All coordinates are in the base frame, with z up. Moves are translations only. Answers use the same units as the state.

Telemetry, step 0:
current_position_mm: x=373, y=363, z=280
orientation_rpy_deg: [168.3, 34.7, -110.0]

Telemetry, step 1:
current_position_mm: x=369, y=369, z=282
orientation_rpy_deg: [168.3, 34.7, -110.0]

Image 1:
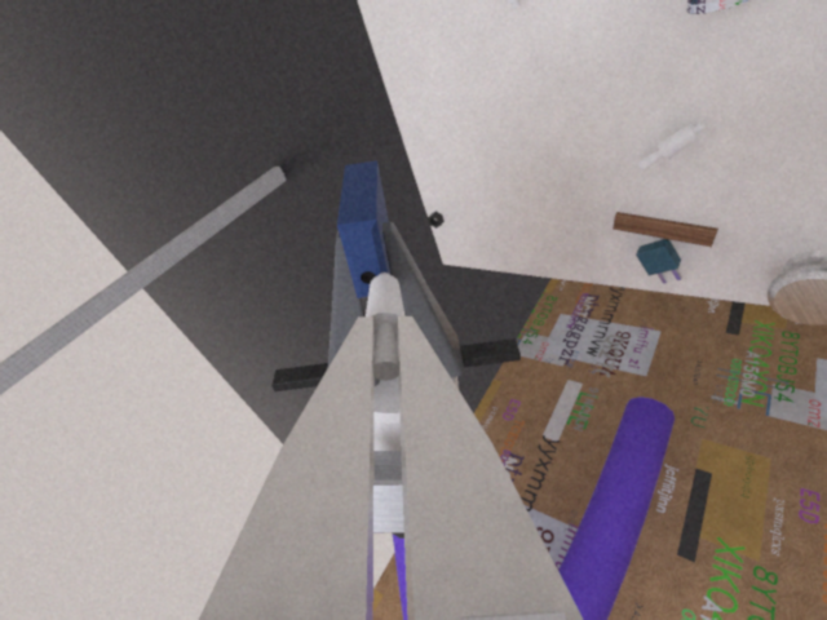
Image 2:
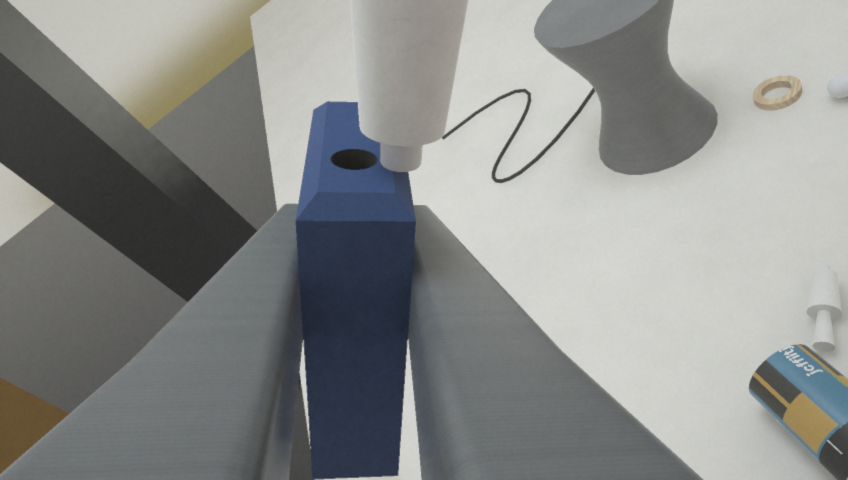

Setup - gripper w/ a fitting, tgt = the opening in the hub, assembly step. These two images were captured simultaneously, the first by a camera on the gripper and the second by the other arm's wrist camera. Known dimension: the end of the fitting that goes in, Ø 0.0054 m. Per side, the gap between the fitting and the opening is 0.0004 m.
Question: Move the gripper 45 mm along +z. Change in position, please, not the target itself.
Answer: x=0, y=0, z=45
